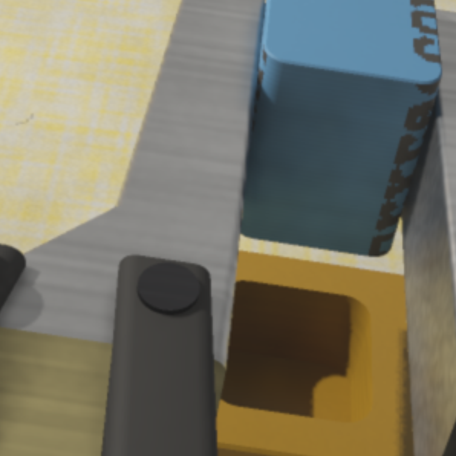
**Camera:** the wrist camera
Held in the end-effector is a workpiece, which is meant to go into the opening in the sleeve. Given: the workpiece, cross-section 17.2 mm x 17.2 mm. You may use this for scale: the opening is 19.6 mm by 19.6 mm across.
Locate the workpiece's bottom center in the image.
(313, 192)
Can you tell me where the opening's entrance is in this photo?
(293, 347)
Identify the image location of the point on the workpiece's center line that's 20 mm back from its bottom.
(346, 49)
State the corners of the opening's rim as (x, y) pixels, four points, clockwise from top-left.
(222, 276), (370, 298), (373, 426), (207, 402)
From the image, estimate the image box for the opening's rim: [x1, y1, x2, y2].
[207, 276, 373, 426]
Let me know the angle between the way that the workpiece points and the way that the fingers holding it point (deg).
90.1 degrees
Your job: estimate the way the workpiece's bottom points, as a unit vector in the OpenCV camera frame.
[-0.13, 0.81, 0.57]
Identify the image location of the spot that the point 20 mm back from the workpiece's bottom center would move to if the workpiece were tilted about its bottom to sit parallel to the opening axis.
(346, 49)
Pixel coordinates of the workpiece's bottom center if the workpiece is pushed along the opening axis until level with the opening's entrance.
(278, 345)
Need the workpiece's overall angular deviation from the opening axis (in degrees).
0.1 degrees
